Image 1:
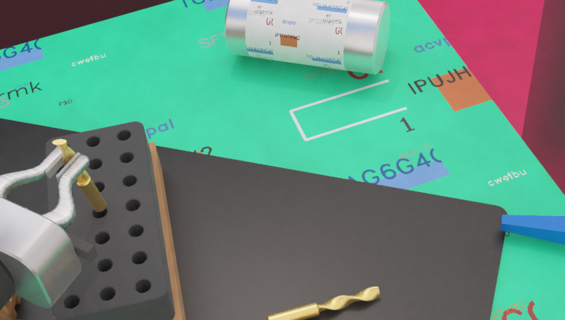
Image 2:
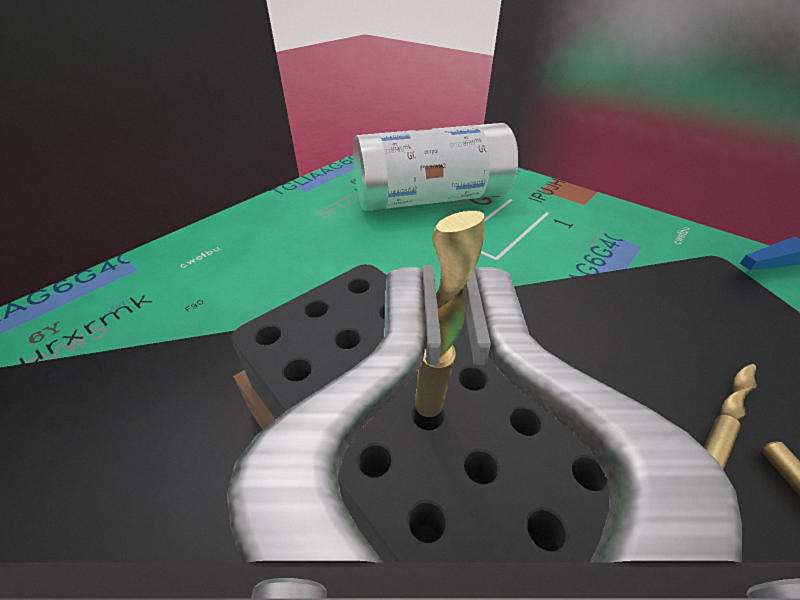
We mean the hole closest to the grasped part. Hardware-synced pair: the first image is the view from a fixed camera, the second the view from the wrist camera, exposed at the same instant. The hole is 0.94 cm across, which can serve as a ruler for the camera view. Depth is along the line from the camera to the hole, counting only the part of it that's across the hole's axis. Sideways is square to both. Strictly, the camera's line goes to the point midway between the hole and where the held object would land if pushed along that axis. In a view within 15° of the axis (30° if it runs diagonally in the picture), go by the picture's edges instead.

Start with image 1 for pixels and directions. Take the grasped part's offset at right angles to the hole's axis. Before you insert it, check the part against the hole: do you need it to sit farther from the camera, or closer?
Closer
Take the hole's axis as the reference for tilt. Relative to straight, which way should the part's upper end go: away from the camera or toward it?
Its upper end should go away from the camera.
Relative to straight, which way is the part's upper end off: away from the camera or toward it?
Its upper end is off toward the camera.
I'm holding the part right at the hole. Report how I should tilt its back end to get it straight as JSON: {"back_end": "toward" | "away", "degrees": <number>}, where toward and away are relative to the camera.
{"back_end": "away", "degrees": 6}
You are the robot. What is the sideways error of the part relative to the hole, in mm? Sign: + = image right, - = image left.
+1.5 mm
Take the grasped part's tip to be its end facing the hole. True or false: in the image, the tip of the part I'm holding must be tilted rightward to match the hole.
False
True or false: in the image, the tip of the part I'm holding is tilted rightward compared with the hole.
True
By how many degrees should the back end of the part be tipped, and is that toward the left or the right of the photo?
7°, toward the right.
